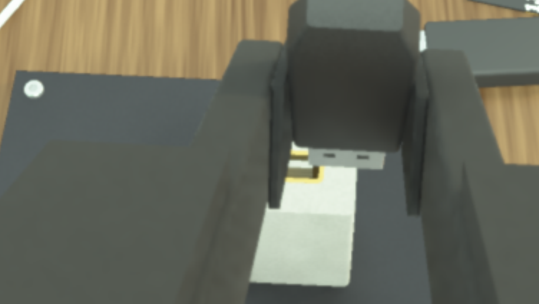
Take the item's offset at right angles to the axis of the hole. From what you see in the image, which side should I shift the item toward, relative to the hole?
The left
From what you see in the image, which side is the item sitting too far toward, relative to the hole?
The right
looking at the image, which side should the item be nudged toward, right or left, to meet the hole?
left
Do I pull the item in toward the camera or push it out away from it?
Push it out away from the camera, 10.3 mm.
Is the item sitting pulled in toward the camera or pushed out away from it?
Pulled in toward the camera, 10.3 mm.
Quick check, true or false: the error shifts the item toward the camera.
True
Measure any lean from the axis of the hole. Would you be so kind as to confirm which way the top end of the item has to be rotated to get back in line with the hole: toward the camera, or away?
Away
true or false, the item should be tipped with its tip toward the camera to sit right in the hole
true
